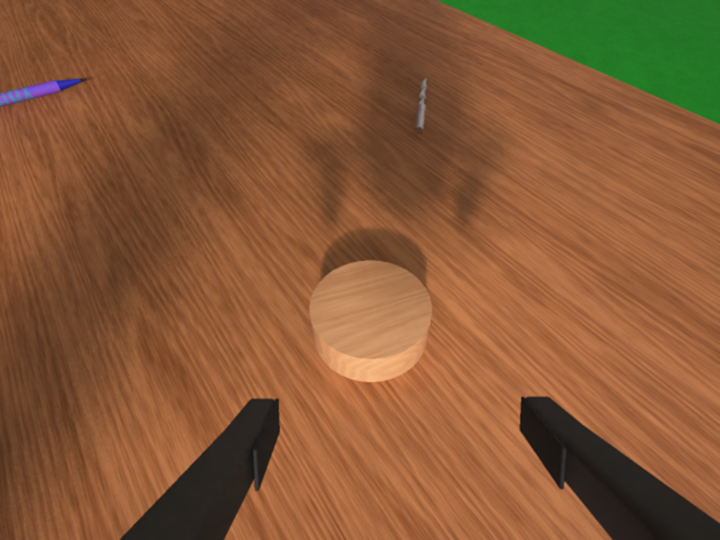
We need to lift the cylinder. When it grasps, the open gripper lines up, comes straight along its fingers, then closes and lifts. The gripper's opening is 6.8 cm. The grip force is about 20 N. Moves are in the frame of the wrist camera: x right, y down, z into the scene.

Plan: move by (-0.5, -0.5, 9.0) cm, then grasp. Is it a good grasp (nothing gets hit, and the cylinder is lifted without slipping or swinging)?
Yes

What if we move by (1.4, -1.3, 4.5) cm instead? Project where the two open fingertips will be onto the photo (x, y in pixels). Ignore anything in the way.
(335, 343) and (514, 342)

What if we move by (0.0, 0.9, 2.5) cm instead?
(292, 418) and (493, 416)

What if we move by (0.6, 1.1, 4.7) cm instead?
(315, 404) and (491, 403)

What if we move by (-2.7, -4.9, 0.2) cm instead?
(186, 242) and (422, 240)

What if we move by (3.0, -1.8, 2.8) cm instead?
(380, 338) and (579, 336)

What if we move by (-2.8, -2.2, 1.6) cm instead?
(200, 331) and (415, 329)

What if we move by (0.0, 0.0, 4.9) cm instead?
(301, 375) and (476, 374)

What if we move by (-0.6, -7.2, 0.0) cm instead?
(256, 161) and (497, 159)
